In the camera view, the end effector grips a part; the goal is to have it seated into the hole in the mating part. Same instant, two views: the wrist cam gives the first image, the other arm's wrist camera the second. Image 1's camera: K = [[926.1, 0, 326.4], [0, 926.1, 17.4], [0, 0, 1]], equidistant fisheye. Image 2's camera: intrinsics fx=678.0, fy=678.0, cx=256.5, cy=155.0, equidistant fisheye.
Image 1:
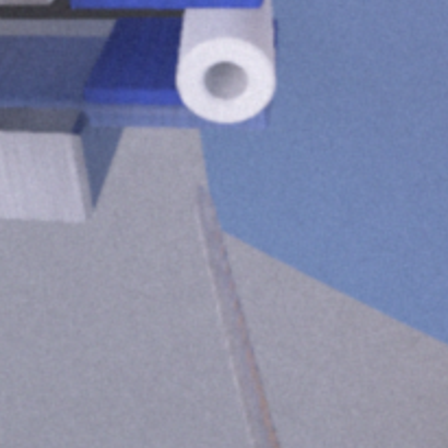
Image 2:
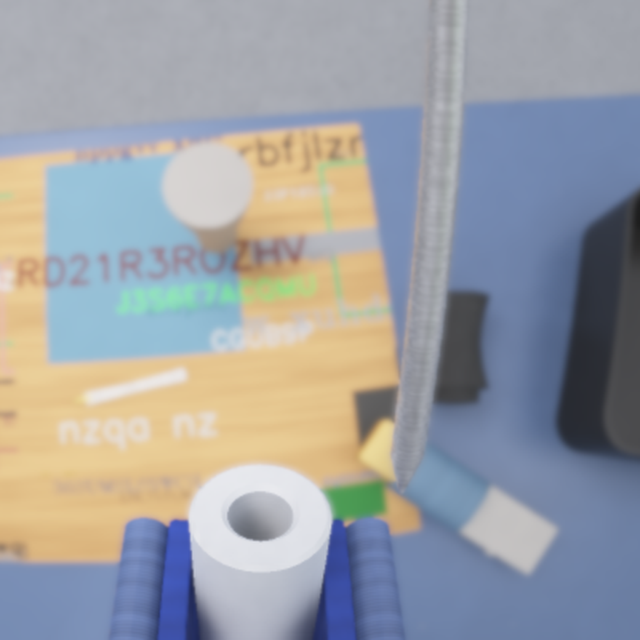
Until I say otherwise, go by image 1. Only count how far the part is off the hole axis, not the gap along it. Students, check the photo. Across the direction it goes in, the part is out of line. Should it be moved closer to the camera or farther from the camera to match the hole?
Closer
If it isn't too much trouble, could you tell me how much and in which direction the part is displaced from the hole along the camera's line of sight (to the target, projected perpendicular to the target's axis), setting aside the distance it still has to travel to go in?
10.3 mm away from the camera
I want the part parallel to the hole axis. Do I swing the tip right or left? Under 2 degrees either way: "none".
right
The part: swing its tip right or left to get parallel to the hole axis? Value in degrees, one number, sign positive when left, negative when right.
-10
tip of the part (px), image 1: (199, 184)
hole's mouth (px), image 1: (226, 83)
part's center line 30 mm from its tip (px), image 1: (246, 374)
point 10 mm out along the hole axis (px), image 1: (224, 131)
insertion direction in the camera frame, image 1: [-0.08, -0.46, 0.88]
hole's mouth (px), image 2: (260, 512)
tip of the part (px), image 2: (400, 493)
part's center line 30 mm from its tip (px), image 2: (446, 69)
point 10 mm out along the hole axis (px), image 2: (263, 427)
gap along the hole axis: 6.5 mm
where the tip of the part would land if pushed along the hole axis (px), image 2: (388, 544)
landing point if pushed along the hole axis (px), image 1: (201, 152)
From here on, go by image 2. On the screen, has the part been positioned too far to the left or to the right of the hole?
It has been positioned too far to the right.
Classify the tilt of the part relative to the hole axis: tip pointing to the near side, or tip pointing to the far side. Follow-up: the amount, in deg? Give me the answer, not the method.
near side, 10 degrees
